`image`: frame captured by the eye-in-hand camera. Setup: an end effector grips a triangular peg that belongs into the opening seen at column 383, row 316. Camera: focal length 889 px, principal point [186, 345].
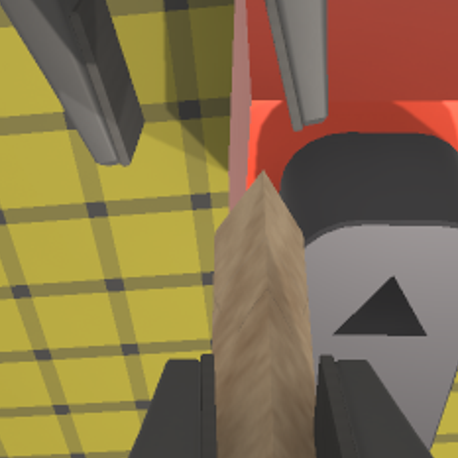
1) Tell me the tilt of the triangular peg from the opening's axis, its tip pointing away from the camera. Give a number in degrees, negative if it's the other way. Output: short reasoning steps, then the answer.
If it were straight, the triangular peg would be seen about 39° from end-on
It's seen about 38° from end-on
Its rear end leans 39 - 38 = 1° nearer to the camera, so its tip points further from the camera
=> 1
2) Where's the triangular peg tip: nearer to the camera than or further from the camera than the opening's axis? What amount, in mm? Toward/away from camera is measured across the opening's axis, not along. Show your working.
Tip at [260, 212], opening at [383, 316]
Gap along the axis ≈ 1.3 mm
Pushed straight in, it lands at [259, 207]
Its miss has a component of 125.0 px nearer to the camera
Scale that way ≈ 4.46 px/mm
Offset = 125.0 / 4.46 = 28.0 mm
=> Nearer, 28.0 mm
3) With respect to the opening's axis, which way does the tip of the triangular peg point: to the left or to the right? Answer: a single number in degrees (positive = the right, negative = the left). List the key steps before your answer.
Tip at [260, 212]
30 mm back along its center line: [264, 355]
If it were straight, that would be at [269, 358]
The difference has a component of 3.8 px to the left
At about 7.66 px/mm, that's 3.8 / 7.66 = 0.5 mm
Its rear end leans asin(0.5 / 30) = 1° that way, so its tip points to the right
=> 1
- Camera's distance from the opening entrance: 15.8 cm
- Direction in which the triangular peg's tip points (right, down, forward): [0.04, -0.73, 0.69]
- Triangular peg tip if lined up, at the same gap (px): [384, 321]
